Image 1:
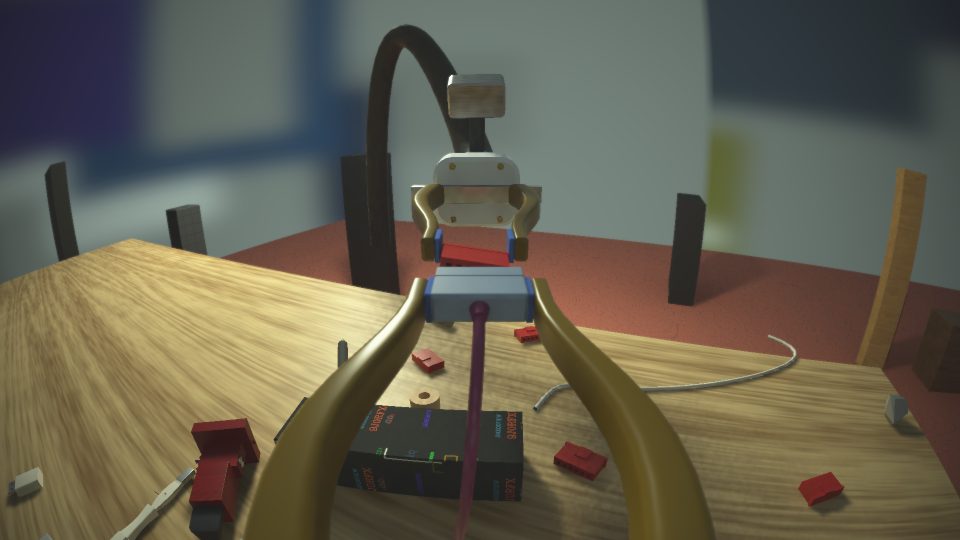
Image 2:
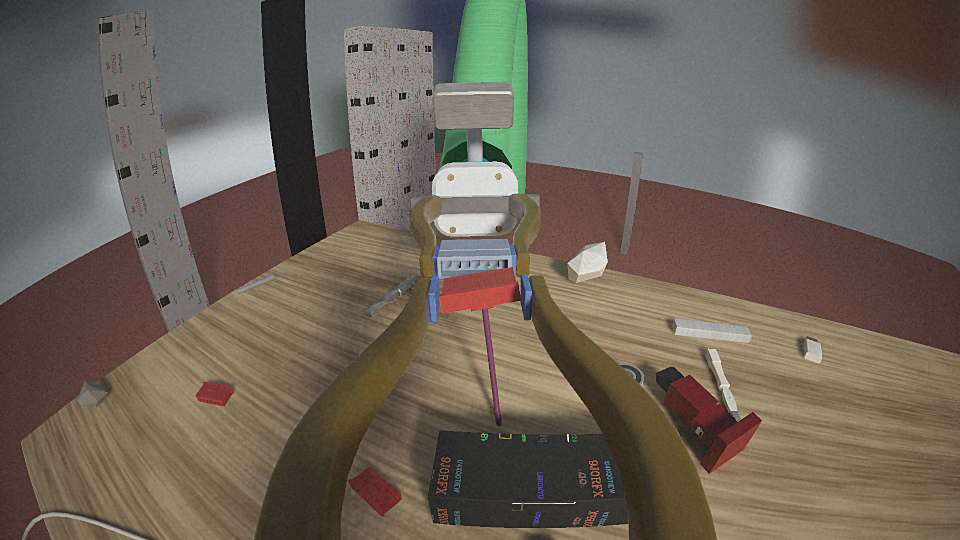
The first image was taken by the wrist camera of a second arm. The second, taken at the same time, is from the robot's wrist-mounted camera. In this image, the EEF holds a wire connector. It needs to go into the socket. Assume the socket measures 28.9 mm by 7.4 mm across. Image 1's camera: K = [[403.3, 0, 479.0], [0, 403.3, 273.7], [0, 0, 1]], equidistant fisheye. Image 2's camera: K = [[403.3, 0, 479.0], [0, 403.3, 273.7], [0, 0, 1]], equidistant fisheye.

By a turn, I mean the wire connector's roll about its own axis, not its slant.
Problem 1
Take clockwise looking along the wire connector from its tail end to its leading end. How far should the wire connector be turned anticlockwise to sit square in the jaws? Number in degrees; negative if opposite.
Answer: -9
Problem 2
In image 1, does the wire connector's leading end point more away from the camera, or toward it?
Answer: toward
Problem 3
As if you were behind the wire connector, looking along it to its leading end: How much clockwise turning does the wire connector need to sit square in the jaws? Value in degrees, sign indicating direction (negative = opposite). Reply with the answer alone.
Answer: +9
